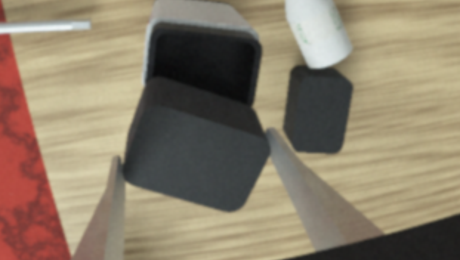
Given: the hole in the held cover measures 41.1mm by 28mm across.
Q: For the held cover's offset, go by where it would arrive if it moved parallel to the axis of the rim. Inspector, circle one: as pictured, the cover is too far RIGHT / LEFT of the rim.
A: Left

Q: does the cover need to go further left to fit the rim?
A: no

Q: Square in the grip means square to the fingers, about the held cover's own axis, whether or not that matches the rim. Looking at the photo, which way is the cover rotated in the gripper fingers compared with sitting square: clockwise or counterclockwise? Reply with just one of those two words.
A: clockwise

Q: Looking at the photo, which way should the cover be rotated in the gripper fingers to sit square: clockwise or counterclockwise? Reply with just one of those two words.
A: counterclockwise

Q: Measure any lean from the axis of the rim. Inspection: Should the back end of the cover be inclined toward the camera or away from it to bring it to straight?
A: The back end should be inclined 5° toward the camera.

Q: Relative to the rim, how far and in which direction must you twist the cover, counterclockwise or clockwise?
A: Twist it 13° counterclockwise.

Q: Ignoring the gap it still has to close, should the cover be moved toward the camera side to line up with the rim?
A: Yes

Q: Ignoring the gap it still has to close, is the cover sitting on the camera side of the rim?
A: No
